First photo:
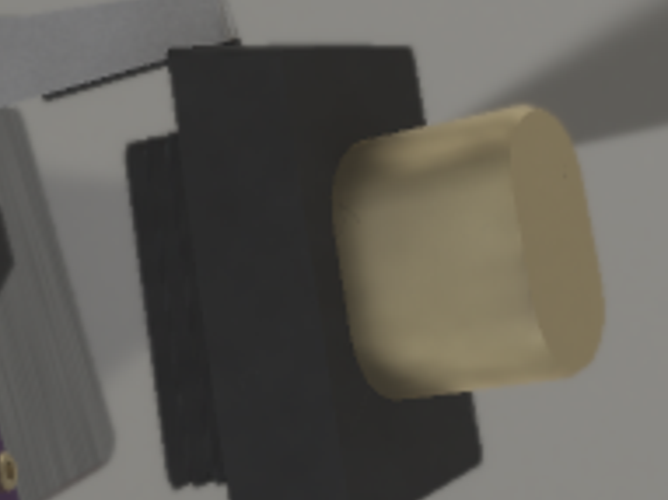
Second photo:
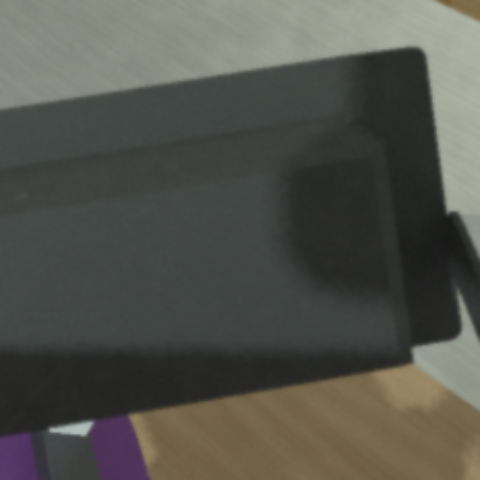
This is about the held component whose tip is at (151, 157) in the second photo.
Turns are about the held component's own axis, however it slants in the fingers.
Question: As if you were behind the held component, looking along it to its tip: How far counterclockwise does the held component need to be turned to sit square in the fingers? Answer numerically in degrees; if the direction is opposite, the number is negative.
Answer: -10
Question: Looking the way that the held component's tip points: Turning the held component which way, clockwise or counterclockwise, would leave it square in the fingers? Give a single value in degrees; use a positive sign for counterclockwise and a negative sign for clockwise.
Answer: -10
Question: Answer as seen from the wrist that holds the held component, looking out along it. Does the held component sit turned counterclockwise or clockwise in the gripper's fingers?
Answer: Counterclockwise
